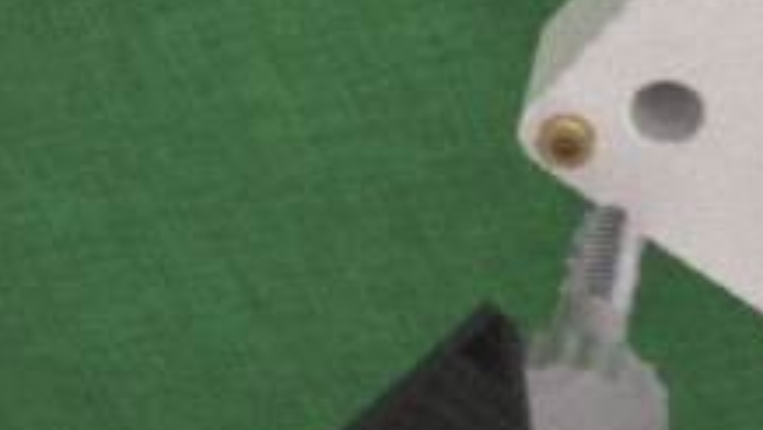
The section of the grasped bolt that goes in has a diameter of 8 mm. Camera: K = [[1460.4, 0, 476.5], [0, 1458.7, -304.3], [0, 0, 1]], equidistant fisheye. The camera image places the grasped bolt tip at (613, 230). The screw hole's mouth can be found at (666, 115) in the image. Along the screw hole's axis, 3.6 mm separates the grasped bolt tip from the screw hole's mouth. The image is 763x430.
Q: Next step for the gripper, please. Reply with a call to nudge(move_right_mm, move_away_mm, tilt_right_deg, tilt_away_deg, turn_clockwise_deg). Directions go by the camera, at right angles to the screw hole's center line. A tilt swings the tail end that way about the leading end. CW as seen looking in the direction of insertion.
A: nudge(4.5, -14.3, 3, 0, 0)
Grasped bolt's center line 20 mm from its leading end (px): (586, 343)
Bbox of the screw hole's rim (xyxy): [628, 83, 704, 146]
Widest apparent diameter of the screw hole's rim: 76 px
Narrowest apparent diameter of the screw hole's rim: 63 px
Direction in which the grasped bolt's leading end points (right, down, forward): [0.21, -0.28, 0.93]
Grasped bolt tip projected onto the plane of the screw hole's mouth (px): (615, 211)
